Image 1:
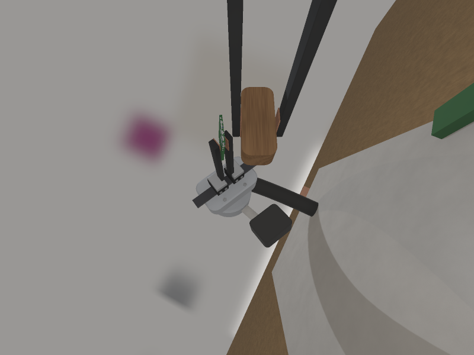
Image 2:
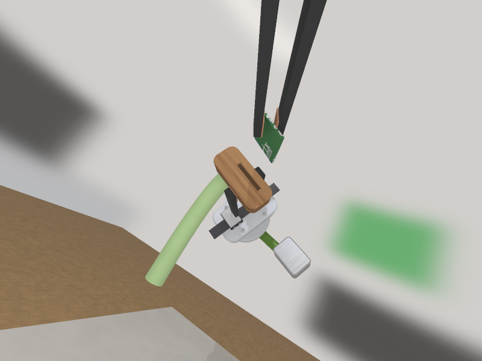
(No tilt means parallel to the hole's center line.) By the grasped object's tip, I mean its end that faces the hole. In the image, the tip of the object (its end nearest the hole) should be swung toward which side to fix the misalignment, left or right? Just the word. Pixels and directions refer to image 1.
left
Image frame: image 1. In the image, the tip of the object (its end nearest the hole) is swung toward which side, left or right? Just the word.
right
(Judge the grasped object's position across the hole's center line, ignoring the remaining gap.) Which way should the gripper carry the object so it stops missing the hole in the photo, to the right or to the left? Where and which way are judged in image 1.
It should carry it to the right.
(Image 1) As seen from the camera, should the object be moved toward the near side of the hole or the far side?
near
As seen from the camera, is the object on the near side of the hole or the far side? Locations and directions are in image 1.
far
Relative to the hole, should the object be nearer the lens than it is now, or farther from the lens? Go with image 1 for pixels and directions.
Nearer
